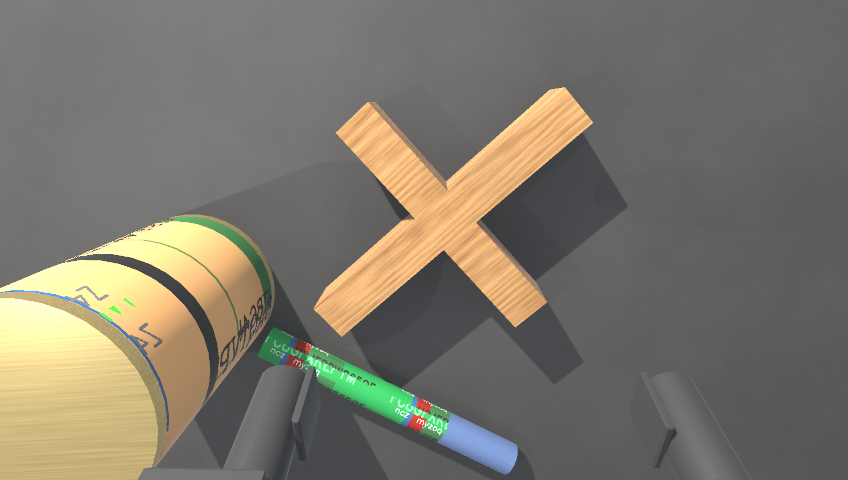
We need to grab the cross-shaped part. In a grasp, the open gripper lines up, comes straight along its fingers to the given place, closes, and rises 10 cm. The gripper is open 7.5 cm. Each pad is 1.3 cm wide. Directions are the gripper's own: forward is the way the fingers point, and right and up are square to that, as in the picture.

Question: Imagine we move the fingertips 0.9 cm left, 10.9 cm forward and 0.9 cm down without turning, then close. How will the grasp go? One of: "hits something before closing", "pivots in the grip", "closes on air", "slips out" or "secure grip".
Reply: secure grip

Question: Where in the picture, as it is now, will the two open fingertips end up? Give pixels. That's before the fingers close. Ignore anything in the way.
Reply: (351, 213) and (523, 215)

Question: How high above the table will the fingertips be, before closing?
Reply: 2.0 cm

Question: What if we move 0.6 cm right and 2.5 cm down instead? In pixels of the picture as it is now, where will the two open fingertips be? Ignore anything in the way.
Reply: (352, 453) and (638, 459)

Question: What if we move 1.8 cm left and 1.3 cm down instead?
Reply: (254, 422) and (551, 428)
